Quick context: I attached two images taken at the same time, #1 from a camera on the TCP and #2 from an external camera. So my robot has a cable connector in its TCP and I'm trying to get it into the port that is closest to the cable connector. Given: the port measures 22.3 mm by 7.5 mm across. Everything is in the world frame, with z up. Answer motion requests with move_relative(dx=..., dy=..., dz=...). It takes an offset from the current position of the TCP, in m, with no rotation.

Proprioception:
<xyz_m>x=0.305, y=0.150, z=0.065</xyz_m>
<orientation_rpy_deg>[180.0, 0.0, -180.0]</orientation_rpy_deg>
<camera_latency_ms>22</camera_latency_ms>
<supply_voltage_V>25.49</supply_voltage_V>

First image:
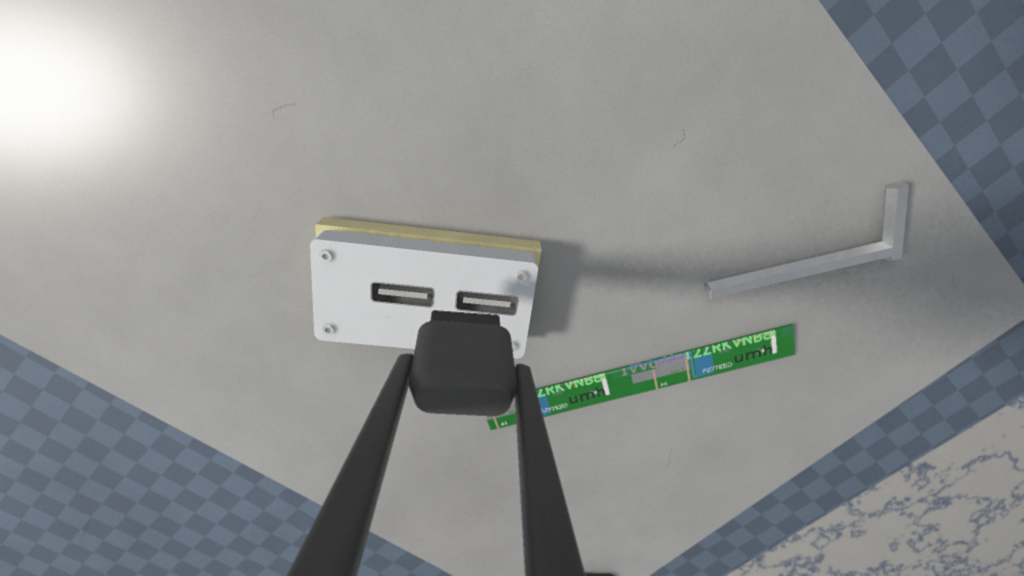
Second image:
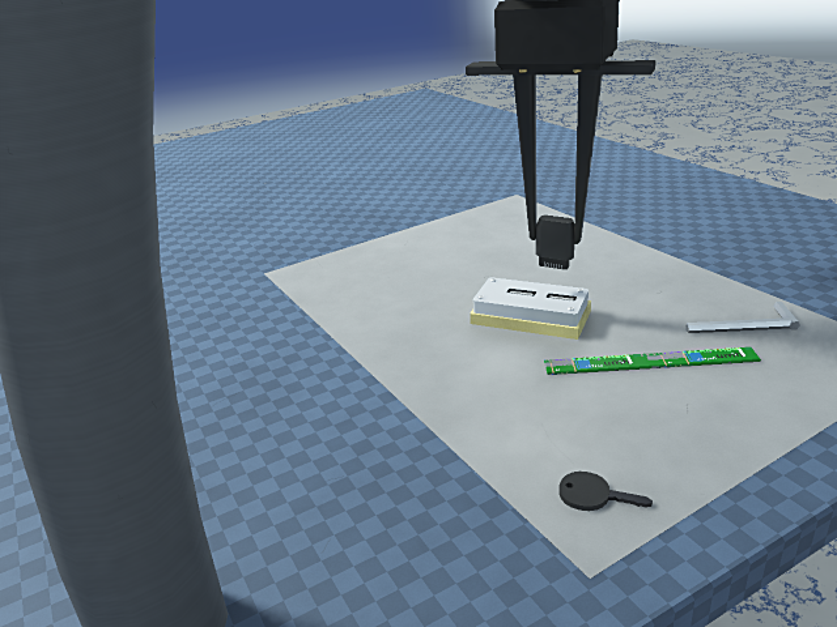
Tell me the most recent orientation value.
[180.0, 0.0, -180.0]
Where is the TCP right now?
x=0.305, y=0.150, z=0.065
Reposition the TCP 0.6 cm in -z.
move_relative(dx=0.000, dy=0.000, dz=-0.006)
